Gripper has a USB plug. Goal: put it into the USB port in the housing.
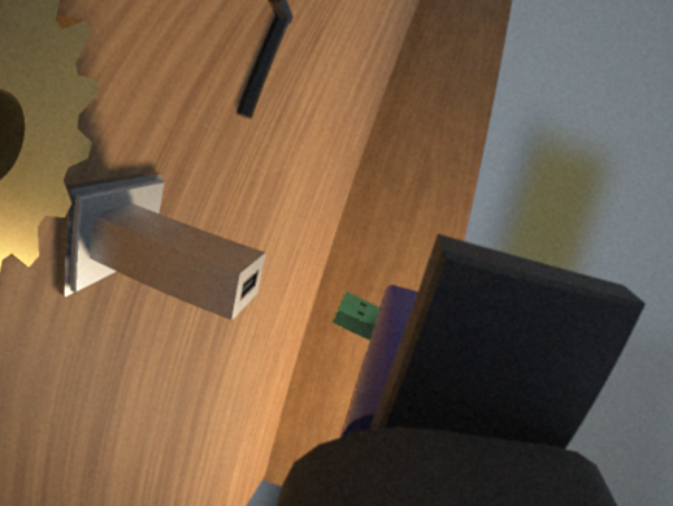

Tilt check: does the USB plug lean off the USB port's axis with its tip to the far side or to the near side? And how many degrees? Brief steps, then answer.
If it were straight, the USB plug would be seen about 88° from end-on
It's seen about 92° from end-on
Its tail end leans 92 - 88 = 4° to the far side, so its tip points to the near side
=> 4° to the near side
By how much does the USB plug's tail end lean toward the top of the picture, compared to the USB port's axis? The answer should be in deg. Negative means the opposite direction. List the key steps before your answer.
Tip at (338, 306)
10 mm back along its center line: (373, 322)
If it were straight, that would be at (375, 316)
The difference has a component of 6.1 px toward the bottom of the picture
At about 3.77 px/mm, that's 6.1 / 3.77 = 1.6 mm
Its tail end leans asin(1.6 / 10) = 9° that way, so its tip points toward the top of the picture
=> -9
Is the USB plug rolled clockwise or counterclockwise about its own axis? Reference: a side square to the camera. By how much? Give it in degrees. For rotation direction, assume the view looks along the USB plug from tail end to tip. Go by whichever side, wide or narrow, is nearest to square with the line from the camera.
27° counterclockwise
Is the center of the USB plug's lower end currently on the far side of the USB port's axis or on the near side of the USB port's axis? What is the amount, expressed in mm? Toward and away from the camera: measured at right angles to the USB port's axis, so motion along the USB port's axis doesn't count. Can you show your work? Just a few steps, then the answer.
Tip at (338, 306), USB port at (249, 284)
Gap along the axis ≈ 25.3 mm
Pushed straight in, it lands at (249, 276)
Its miss has a component of 2.8 px to the near side
Scale that way ≈ 0.93 px/mm
Offset = 2.8 / 0.93 = 3.0 mm
=> 3.0 mm to the near side
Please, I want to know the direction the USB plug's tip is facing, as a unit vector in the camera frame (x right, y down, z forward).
[-0.89, -0.45, -0.08]
